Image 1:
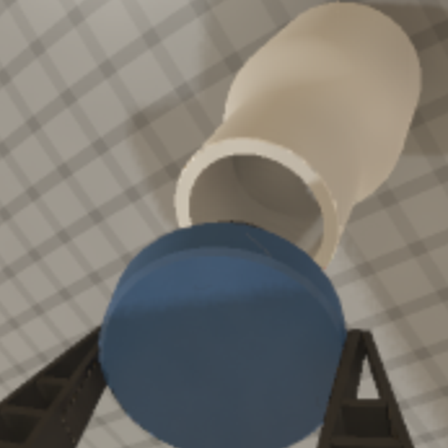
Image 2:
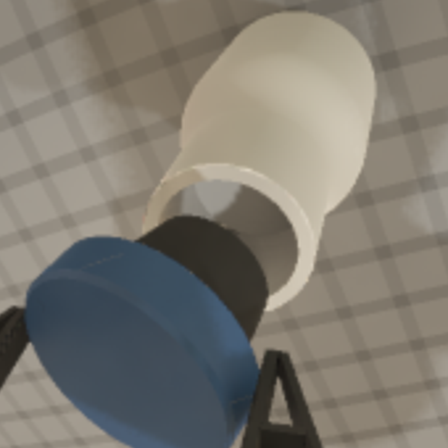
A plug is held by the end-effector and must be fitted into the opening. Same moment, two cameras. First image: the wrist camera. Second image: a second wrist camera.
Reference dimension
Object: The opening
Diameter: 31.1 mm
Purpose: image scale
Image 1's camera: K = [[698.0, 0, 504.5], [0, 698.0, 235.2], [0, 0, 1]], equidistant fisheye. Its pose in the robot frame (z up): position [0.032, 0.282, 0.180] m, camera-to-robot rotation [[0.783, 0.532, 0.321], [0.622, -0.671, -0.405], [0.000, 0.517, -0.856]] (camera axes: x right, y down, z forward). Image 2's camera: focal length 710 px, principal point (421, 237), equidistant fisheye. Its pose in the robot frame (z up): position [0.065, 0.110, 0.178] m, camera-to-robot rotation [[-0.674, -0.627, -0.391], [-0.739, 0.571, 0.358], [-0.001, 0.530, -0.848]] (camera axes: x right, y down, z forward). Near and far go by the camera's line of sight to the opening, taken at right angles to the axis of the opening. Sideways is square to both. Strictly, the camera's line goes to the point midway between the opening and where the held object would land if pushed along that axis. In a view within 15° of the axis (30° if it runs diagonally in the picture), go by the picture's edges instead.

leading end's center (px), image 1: (233, 280)
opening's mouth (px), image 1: (254, 219)
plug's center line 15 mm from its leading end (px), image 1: (228, 319)
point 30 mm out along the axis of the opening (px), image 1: (206, 303)
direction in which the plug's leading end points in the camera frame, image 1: [-0.28, -0.42, 0.86]
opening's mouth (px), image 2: (226, 245)
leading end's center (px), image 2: (208, 273)
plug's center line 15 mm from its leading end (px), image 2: (166, 322)
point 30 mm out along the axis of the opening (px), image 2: (189, 336)
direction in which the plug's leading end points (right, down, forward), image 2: [0.29, -0.54, 0.79]
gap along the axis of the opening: 16.3 mm
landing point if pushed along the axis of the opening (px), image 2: (228, 227)
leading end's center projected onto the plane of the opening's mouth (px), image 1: (256, 237)
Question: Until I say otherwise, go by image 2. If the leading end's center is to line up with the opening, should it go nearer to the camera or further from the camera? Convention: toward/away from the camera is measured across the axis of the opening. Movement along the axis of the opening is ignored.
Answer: further
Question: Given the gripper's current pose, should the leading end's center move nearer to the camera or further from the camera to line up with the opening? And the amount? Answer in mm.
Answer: 4.2 mm further
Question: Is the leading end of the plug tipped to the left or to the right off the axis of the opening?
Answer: right
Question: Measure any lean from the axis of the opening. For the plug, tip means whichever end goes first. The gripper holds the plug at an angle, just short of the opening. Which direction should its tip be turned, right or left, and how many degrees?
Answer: Left, 14 degrees
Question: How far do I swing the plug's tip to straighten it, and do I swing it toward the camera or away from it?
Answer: 10°, away from the camera
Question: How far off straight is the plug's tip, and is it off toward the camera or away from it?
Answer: 10°, toward the camera
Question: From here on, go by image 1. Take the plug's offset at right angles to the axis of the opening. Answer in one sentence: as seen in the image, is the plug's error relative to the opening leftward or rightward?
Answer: Its error is rightward.
